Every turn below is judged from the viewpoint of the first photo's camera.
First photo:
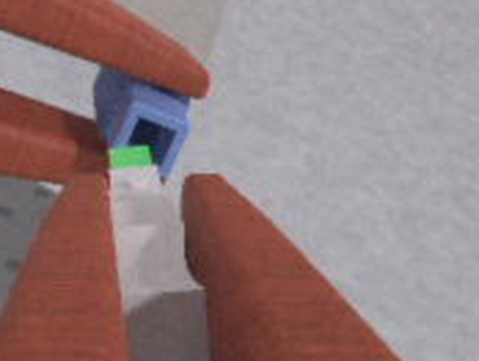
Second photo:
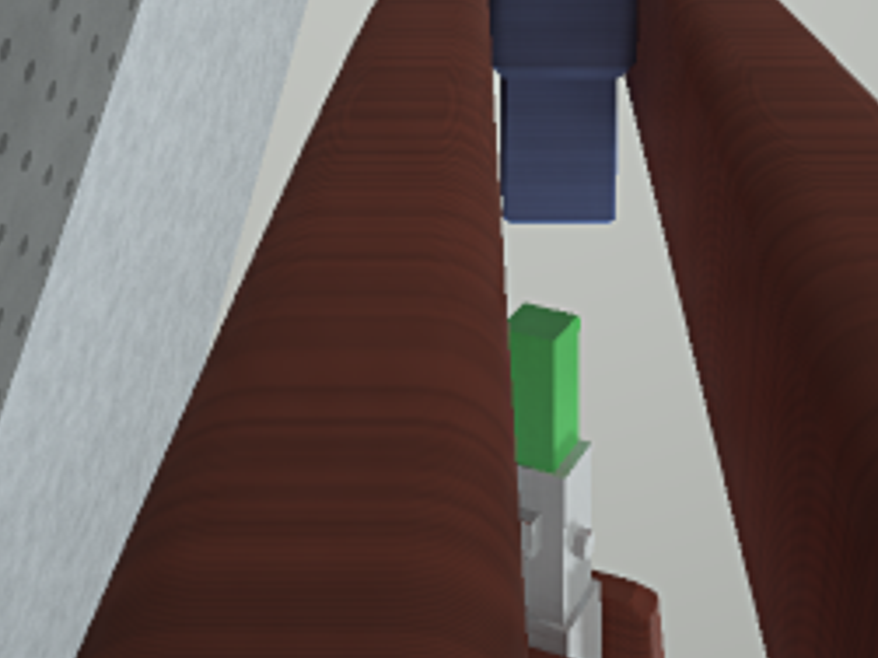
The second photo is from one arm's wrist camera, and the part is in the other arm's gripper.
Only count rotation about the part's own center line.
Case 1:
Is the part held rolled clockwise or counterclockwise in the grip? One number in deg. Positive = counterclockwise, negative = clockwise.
+5

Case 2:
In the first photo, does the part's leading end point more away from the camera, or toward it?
Away

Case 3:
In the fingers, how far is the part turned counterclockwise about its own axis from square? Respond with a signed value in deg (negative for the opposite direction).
+5
